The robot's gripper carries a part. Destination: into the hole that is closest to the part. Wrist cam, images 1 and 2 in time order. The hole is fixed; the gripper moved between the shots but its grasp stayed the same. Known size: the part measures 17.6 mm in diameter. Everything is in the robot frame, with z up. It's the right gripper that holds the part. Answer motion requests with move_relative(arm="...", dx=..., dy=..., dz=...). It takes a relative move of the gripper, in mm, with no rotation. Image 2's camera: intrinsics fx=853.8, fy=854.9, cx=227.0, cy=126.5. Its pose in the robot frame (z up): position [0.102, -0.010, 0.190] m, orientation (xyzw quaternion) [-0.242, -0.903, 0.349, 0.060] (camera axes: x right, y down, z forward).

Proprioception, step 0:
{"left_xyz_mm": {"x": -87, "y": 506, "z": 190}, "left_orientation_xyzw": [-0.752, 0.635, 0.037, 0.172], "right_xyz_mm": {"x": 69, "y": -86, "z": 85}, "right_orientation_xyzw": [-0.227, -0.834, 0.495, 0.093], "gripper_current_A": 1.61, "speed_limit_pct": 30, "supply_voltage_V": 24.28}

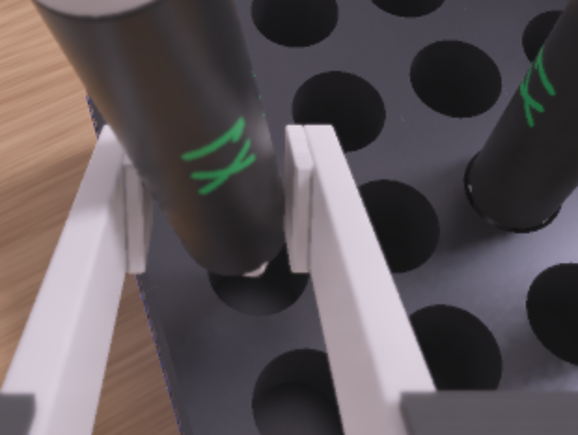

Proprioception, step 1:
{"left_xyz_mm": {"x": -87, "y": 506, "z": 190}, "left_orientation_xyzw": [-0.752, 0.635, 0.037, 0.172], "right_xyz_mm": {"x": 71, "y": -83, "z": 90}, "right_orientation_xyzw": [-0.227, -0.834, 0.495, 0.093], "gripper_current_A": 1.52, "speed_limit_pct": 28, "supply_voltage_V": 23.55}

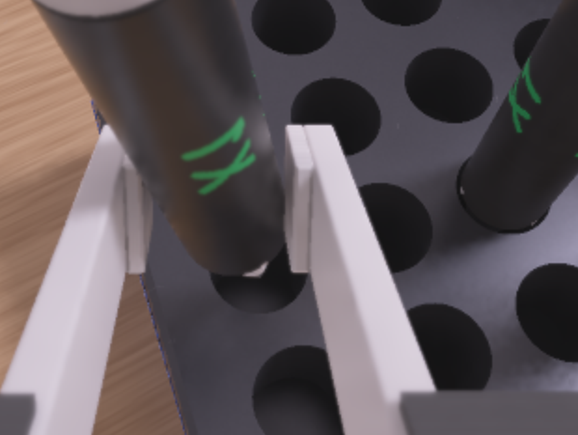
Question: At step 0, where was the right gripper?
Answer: {"x": 69, "y": -86, "z": 85}
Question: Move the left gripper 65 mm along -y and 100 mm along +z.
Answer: move_relative(arm="left", dx=0, dy=-65, dz=100)
